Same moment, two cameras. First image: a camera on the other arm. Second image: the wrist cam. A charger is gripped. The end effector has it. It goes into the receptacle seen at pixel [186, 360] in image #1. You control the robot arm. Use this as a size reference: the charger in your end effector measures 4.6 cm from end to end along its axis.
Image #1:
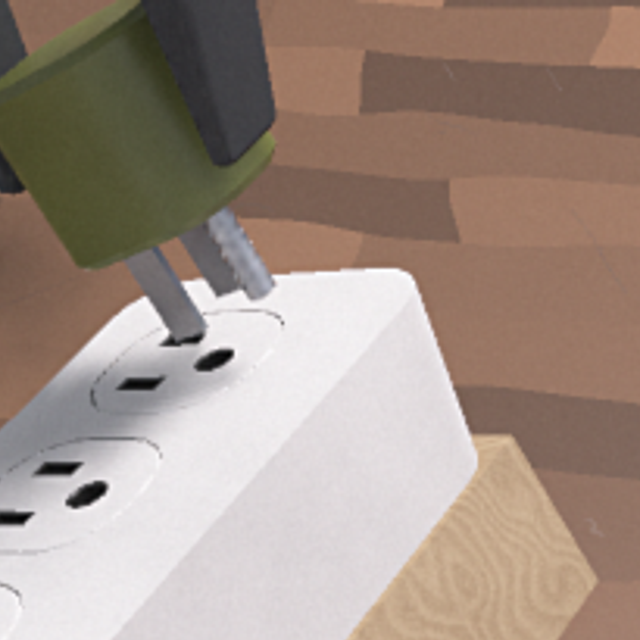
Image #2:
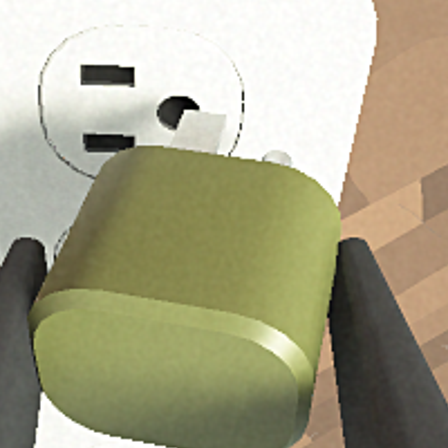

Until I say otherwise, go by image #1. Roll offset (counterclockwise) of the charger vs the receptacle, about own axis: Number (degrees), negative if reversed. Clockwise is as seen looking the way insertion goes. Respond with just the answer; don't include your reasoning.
3

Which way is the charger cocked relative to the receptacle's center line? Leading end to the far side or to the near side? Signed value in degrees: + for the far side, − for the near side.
-10

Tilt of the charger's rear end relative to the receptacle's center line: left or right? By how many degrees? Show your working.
Leading end at (237, 304)
30 mm back along its center line: (130, 133)
If it were straight, that would be at (162, 125)
The difference has a component of 32.8 px left
At about 6.9 px/mm, that's 32.8 / 6.9 = 4.8 mm
Its rear end leans asin(4.8 / 30) = 9° that way, so its leading end points right
So: 9° left

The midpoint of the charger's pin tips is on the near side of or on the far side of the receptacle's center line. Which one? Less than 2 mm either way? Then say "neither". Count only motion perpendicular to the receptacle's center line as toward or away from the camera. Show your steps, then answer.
Image #1: leading end at (237, 304), receptacle at (186, 360)
Image #2: leading end at (239, 155), receptacle at (141, 112)
Let g be the gap along the axis, d the offset away from image #1's camera, and s the offset to the right in image #1
s ≈ 10.7 mm
In image #1 it looks 4.5 mm out along the axis: 0.91 g + 0.4 d - 0.01 s = 4.5
In image #2 it looks 5.2 mm out along the axis: 0.58 g - 0.56 d - 0.6 s = 5.2
Solving: g = 9.7 mm, d = -10.7 mm
So: near side
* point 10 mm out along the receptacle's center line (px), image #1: (162, 306)
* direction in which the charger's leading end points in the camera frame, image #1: [0.53, 0.76, 0.38]
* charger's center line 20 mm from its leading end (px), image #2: (210, 243)
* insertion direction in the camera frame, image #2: [0.00, -0.75, 0.67]
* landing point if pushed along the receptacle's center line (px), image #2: (237, 116)
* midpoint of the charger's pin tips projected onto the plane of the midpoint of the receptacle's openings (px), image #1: (259, 359)
